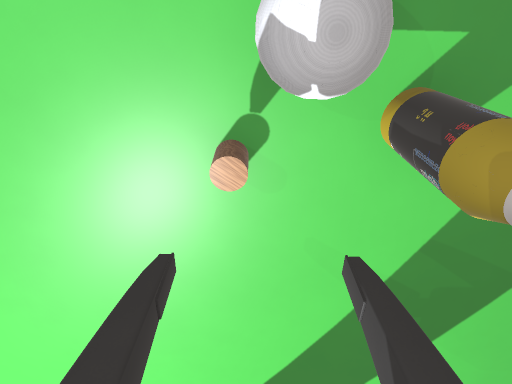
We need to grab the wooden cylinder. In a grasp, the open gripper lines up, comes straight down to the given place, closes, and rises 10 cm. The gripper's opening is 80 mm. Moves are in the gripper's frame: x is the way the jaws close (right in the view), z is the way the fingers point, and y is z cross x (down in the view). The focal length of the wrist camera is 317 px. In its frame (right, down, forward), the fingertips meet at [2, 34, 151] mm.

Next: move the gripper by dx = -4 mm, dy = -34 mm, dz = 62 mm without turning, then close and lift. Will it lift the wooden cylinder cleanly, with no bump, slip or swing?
No.

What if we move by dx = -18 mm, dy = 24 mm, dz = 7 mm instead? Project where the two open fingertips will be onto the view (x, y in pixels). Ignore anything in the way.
[147, 288] and [298, 290]

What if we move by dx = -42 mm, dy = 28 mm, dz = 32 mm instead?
[121, 261] and [254, 263]

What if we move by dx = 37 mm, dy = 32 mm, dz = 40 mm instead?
[251, 260] and [376, 262]

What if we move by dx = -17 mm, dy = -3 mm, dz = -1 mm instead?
[136, 257] and [308, 259]
